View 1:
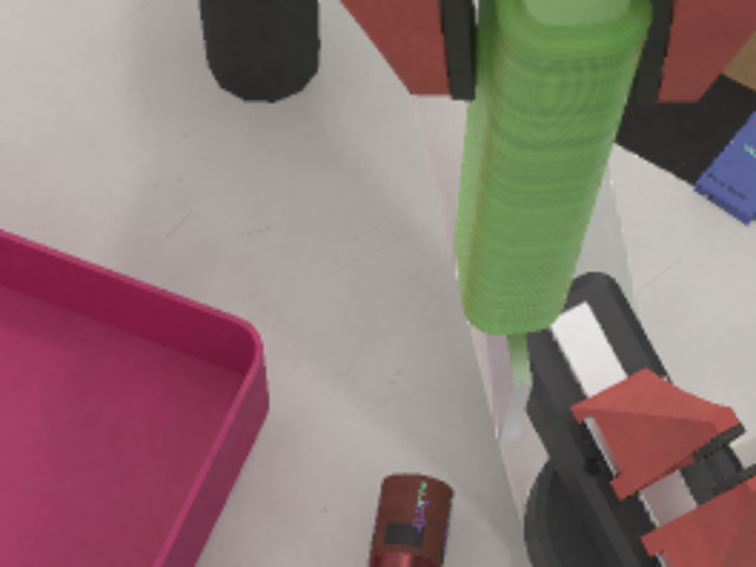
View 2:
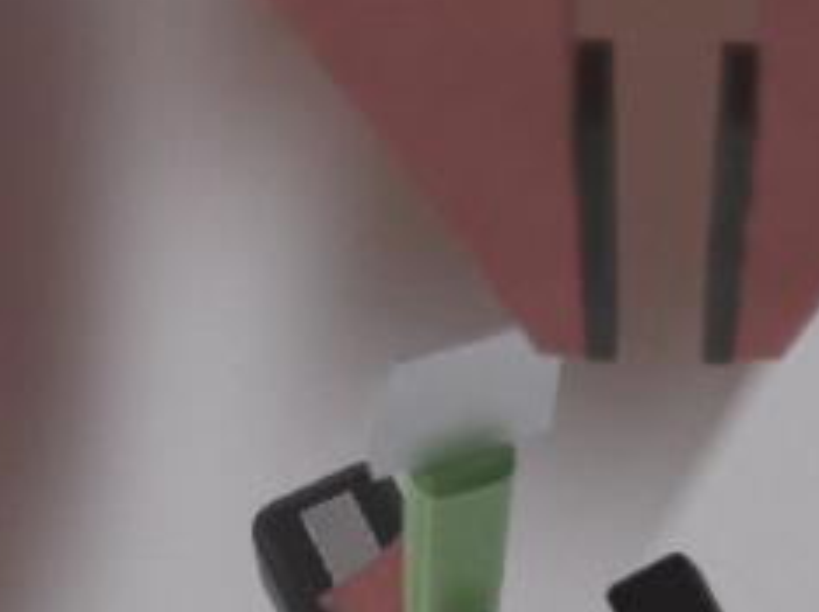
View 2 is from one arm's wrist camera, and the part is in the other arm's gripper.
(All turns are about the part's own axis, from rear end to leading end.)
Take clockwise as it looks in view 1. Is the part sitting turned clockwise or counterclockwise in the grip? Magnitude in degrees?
9° counterclockwise

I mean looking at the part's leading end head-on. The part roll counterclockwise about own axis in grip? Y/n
No

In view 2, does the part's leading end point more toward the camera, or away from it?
Toward
